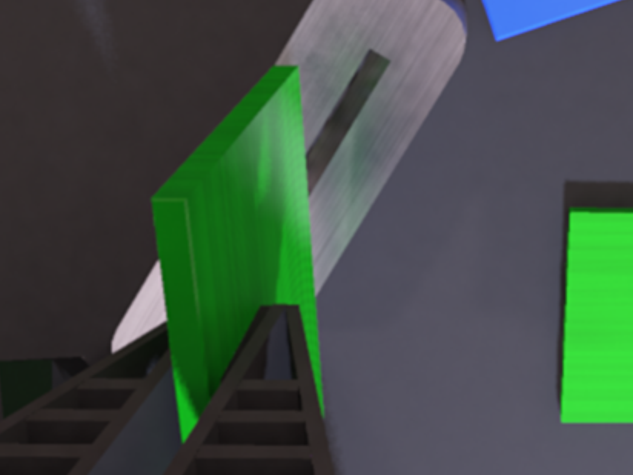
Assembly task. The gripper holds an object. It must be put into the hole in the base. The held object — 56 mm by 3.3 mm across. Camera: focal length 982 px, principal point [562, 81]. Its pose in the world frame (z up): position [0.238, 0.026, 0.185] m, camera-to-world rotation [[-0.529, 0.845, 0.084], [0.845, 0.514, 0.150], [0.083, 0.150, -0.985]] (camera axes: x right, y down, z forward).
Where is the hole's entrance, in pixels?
[286, 209]

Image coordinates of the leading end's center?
[300, 250]

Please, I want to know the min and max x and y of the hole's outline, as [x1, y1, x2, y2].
[185, 48, 391, 364]

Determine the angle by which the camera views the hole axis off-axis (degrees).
19°

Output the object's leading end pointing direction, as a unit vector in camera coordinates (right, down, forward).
[-0.01, -0.31, 0.95]

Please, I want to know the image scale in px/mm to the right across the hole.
6.6

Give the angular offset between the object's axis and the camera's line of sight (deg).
31°

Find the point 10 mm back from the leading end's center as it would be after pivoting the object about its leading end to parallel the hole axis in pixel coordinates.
[287, 274]

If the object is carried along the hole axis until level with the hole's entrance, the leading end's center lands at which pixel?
[313, 227]

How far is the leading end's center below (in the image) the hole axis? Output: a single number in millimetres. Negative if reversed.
3.1

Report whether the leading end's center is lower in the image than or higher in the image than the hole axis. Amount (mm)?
Lower, 3.1 mm

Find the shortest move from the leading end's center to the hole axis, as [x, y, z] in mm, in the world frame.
[-0.5, -5.0, 0.0]

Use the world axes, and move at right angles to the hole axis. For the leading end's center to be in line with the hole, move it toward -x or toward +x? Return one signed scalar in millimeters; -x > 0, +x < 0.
0.5

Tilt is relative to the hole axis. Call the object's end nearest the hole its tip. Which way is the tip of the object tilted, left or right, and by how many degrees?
Right, 4 degrees

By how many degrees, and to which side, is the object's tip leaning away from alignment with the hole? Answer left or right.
4 degrees, right

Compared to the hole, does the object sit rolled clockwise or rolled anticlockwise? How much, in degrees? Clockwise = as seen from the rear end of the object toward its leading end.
Anticlockwise, 32°

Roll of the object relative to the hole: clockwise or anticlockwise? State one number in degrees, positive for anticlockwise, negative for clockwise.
32

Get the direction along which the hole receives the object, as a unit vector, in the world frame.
[0.00, 0.00, -1.00]

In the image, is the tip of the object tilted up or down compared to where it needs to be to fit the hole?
up

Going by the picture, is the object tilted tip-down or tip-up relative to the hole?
tip-up

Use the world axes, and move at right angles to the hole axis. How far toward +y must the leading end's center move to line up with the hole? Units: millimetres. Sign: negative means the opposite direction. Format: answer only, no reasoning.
-5.0
